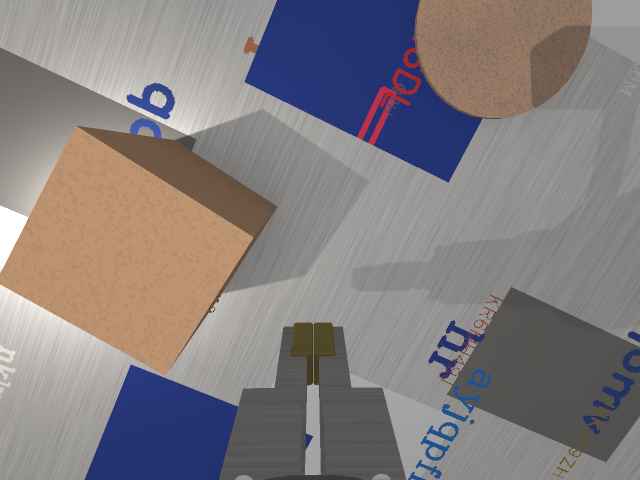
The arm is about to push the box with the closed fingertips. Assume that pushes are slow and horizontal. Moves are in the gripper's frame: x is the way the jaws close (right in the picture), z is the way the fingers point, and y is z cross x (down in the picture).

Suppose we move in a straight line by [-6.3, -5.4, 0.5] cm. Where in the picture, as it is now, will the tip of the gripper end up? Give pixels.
[174, 226]

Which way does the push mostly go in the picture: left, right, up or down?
left

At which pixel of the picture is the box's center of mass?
[170, 235]

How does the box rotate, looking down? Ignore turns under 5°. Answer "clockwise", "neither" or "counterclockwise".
counterclockwise
